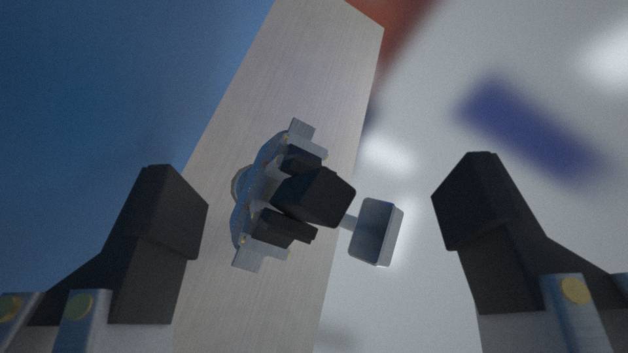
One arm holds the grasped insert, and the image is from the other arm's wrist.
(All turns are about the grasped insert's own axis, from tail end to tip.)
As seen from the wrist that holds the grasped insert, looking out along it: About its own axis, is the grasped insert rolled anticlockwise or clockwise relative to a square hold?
anticlockwise
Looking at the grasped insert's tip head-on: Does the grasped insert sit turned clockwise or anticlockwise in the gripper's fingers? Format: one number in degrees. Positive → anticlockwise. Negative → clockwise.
-13
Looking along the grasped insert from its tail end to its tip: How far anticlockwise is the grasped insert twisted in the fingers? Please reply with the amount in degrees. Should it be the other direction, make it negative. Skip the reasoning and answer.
13
